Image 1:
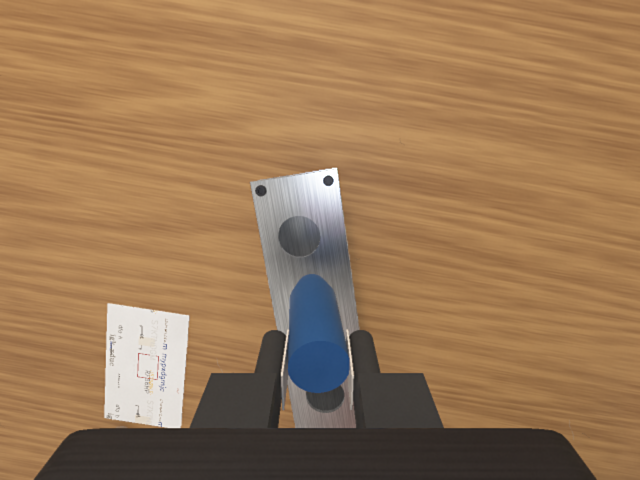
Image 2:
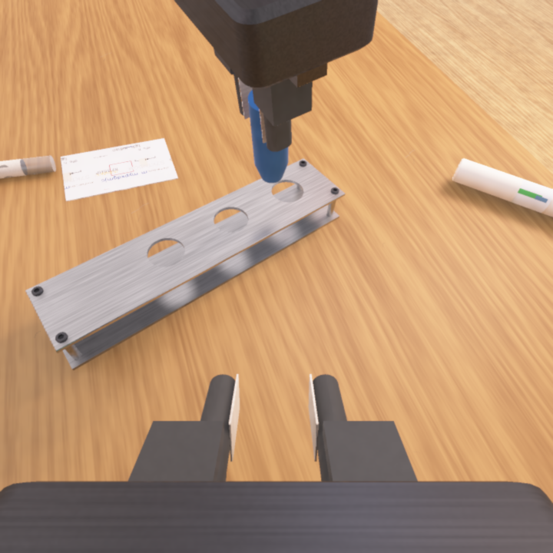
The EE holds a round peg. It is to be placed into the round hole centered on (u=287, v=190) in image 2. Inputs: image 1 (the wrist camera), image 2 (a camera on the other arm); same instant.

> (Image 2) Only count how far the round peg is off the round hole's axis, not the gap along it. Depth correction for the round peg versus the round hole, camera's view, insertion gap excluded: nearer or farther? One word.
farther
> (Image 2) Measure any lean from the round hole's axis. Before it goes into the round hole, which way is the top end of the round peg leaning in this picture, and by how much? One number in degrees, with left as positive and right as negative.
4°
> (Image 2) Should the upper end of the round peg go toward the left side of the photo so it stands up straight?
No
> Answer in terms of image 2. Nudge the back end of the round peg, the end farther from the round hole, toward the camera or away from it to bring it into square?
Away from it
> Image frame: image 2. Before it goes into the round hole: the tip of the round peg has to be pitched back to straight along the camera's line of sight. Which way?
Toward the lens
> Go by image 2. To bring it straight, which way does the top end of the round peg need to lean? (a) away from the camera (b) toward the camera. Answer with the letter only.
a
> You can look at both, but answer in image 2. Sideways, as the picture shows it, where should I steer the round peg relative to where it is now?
Further right
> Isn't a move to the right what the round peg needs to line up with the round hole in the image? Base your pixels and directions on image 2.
Yes
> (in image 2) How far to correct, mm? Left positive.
-11.4 mm
